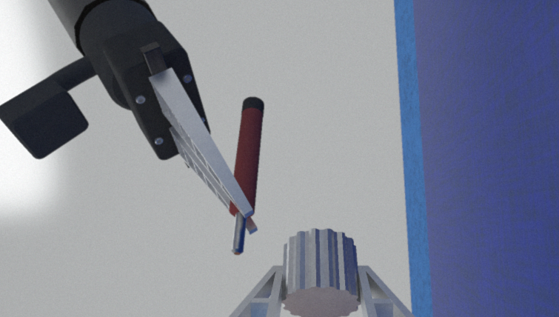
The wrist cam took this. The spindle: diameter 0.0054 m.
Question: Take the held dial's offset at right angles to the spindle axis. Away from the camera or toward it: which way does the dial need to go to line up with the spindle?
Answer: away

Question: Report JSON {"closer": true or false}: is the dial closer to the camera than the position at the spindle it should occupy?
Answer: {"closer": true}

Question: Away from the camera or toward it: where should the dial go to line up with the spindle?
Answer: Away from it

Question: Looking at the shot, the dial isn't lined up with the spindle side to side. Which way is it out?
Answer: Right

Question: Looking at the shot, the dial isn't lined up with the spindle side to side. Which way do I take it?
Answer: Left

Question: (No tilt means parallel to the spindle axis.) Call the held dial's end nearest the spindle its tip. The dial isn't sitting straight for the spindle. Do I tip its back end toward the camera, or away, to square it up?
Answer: Away

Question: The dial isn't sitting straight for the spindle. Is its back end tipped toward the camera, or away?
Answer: Toward
